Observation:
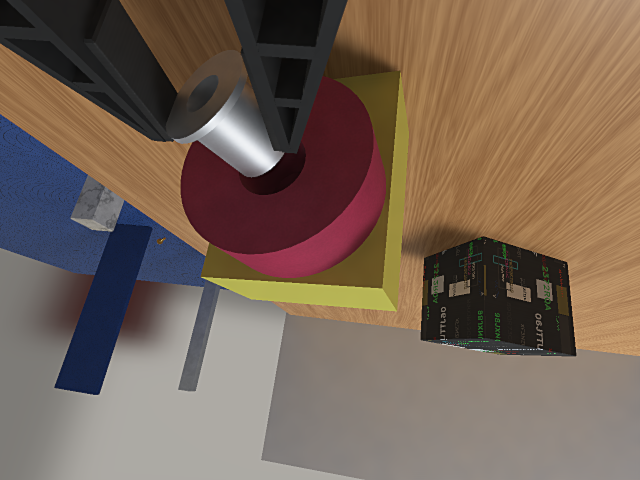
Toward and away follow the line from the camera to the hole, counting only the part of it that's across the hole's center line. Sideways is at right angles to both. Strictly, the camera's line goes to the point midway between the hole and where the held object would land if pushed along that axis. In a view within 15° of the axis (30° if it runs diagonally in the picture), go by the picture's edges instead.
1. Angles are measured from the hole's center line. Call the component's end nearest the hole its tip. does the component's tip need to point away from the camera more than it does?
yes
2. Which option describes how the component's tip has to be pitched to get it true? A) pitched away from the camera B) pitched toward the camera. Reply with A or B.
A
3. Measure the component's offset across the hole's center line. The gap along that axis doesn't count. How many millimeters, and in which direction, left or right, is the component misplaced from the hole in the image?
0.8 mm, right
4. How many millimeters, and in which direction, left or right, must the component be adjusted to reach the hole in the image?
0.8 mm, left
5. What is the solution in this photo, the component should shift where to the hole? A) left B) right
A
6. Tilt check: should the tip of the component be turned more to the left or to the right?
left
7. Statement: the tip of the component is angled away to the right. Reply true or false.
true
